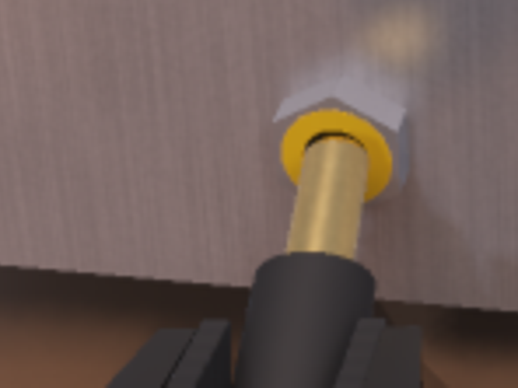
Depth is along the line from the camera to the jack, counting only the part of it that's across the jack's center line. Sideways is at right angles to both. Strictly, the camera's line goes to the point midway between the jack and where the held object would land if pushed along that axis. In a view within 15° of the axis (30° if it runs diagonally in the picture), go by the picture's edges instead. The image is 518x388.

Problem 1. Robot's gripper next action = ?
Tilt the grasped plug's rear end 13° to the left and 17° toward the viewer, pivoting on its tip. Move the grasped plug 2.8 mm away from the viewer. Then guide it straight in.
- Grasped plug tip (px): [338, 148]
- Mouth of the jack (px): [336, 158]
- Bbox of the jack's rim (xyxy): [303, 129, 369, 186]
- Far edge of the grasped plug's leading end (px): [332, 159]
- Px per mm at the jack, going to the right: 11.5
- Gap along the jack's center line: 1.9 mm
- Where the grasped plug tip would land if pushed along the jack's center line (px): [345, 133]
